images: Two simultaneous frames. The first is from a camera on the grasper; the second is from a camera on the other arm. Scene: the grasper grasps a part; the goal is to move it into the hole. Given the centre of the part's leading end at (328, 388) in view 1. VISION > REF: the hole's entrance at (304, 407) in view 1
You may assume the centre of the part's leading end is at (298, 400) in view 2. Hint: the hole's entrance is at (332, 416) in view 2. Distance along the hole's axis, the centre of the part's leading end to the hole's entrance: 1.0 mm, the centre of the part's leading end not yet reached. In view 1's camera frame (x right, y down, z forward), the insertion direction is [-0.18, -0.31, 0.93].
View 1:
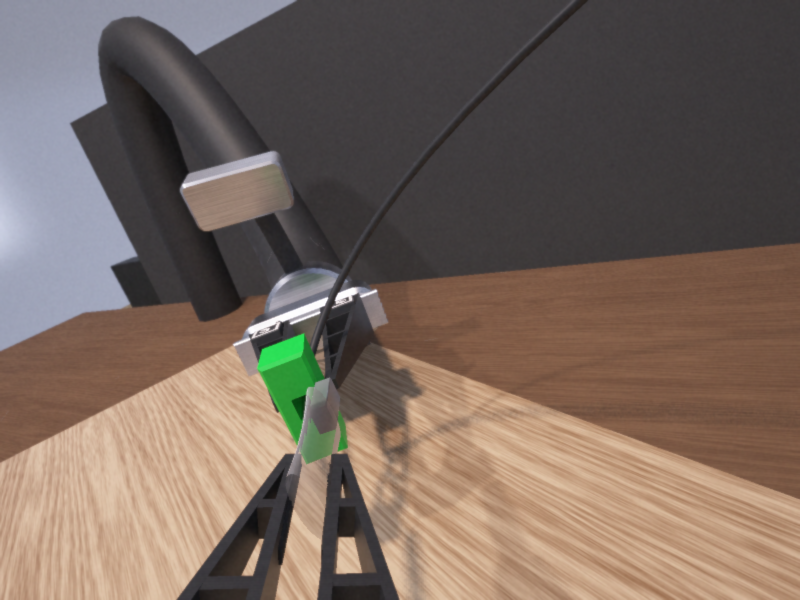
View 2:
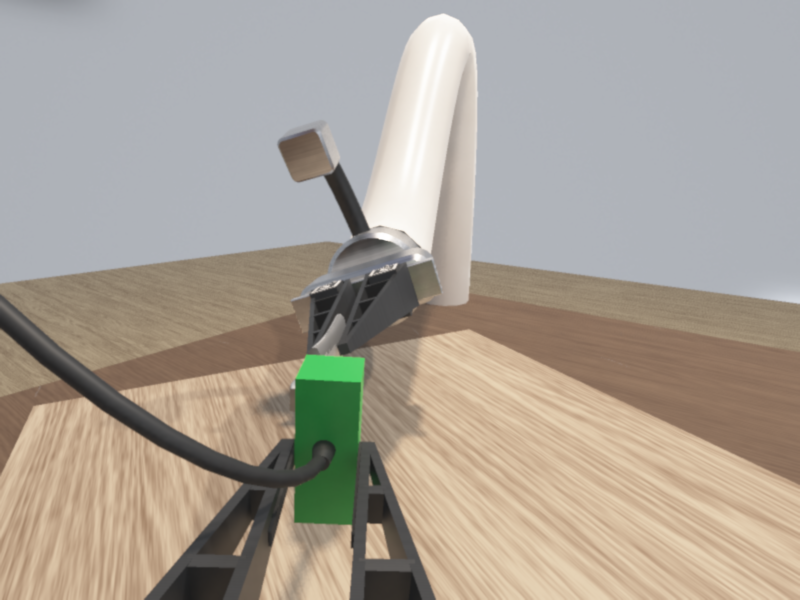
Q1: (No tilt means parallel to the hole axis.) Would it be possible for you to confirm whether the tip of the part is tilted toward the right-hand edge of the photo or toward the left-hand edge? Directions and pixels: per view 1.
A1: It is tilted toward the right-hand edge.
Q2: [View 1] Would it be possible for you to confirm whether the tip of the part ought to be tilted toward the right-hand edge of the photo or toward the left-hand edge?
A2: It ought to be tilted toward the left-hand edge.
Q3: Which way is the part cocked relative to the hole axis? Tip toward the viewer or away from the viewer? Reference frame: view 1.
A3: Toward
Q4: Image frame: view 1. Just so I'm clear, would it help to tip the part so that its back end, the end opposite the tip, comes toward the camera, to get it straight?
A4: Yes
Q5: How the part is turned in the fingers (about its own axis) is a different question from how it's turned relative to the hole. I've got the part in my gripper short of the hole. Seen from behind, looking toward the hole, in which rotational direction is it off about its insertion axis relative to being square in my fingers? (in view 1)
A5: Counter-clockwise
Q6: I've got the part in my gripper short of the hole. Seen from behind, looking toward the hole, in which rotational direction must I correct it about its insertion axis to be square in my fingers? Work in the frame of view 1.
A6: Clockwise
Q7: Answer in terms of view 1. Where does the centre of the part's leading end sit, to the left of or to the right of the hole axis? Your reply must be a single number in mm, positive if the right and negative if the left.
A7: 8.6
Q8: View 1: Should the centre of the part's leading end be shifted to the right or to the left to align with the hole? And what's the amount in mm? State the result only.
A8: 8.6 mm left
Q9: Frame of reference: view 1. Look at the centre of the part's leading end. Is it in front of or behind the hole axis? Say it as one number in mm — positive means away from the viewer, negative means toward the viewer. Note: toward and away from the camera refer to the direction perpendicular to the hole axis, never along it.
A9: -8.3
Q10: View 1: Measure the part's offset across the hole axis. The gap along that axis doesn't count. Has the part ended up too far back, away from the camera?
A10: No
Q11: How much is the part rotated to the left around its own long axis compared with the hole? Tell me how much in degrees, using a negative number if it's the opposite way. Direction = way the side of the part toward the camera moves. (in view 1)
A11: 2
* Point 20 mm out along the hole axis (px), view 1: (303, 440)
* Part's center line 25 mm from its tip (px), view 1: (321, 430)
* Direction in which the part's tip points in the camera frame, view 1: [-0.07, -0.34, 0.94]
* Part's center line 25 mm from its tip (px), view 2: (319, 368)
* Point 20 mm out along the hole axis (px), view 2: (339, 388)
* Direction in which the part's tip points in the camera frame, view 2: [-0.09, 0.26, -0.96]
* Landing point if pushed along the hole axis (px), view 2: (297, 402)
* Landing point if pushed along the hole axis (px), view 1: (327, 387)
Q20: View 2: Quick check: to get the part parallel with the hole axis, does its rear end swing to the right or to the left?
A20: Left
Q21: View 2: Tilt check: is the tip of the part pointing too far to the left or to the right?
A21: left
